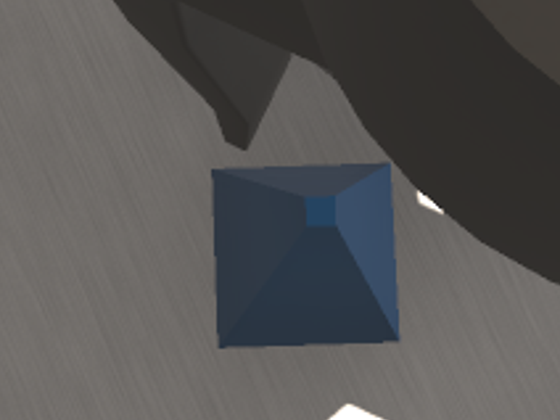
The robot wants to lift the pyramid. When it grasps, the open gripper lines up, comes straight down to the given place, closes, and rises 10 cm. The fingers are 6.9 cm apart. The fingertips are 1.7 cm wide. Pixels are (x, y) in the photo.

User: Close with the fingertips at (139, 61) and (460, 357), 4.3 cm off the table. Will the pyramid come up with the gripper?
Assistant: Yes
